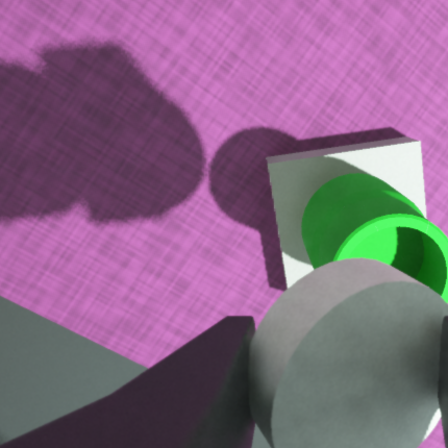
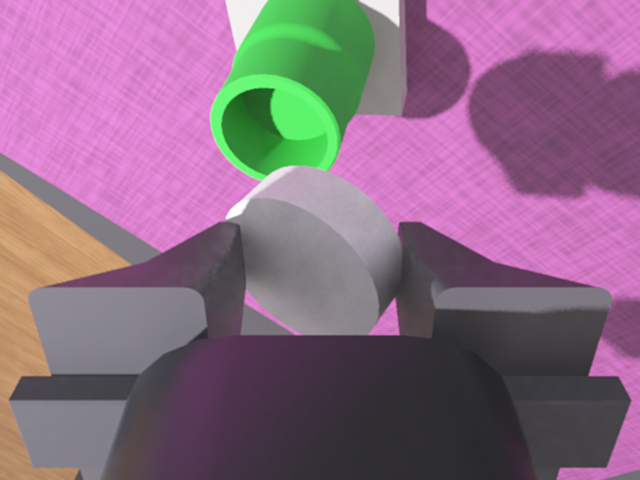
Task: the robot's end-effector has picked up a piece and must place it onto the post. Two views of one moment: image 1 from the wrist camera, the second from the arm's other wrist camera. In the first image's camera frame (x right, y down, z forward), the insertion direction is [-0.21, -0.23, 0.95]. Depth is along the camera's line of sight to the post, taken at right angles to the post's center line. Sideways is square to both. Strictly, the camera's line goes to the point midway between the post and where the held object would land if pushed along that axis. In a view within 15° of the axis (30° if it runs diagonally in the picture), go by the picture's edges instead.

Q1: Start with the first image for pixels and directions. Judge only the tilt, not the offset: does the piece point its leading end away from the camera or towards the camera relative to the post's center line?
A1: towards
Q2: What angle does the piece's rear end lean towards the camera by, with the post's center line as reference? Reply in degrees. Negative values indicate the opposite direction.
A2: -11
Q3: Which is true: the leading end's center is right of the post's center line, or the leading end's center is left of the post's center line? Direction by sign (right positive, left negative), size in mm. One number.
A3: -18.5
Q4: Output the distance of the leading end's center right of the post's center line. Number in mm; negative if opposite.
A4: -18.5
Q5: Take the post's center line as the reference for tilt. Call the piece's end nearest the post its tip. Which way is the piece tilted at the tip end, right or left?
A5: Left
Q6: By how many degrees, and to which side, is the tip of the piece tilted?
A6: 17° to the left
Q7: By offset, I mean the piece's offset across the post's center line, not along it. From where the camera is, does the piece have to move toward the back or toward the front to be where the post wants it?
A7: back
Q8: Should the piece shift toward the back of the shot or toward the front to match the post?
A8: Toward the back
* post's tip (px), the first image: (395, 279)
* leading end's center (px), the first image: (339, 353)
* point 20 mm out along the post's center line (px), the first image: (421, 312)
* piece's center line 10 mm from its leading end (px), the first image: (368, 380)
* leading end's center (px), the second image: (327, 240)
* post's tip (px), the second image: (274, 135)
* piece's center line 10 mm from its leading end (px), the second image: (303, 268)
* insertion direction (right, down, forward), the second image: [0.21, -0.70, 0.69]
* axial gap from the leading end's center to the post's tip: 34.0 mm
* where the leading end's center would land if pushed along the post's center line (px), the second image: (354, 147)
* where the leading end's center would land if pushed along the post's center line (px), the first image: (314, 284)
